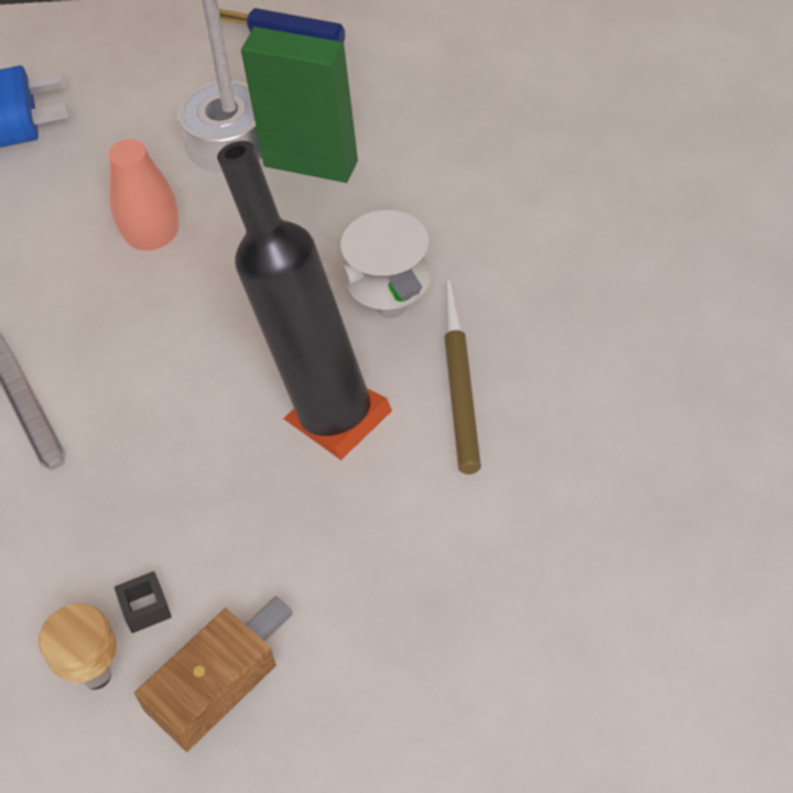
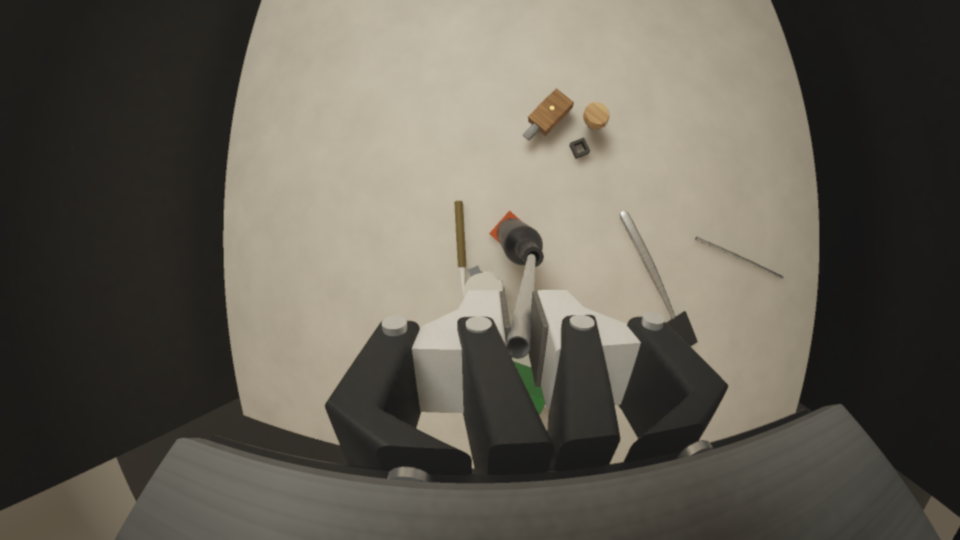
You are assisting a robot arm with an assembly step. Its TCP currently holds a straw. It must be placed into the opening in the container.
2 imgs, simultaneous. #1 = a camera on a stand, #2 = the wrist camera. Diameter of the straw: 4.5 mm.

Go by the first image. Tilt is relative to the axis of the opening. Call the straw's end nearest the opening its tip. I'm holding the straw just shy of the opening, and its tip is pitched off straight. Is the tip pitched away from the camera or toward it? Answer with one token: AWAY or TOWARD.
AWAY
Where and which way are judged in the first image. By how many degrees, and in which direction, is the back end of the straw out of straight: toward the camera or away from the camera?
7°, toward the camera
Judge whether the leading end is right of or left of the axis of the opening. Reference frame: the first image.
right
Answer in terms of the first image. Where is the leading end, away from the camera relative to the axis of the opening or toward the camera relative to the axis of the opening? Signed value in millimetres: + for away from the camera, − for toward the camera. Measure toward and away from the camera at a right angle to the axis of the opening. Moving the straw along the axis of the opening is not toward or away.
-4.0
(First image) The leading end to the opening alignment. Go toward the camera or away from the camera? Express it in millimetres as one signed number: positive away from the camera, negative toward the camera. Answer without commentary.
4.0
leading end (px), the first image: (229, 107)
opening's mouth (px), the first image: (235, 152)
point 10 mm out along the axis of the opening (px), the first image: (225, 128)
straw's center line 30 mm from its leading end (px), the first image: (214, 29)
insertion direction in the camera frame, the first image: [0.23, 0.68, 0.69]
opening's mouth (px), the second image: (533, 257)
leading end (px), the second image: (531, 258)
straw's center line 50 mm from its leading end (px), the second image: (529, 272)
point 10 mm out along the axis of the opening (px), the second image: (536, 260)
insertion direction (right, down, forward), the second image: [0.00, -0.19, 0.98]
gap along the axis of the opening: 19.0 mm
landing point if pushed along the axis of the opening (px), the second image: (526, 252)
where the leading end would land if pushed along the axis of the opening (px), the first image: (247, 154)
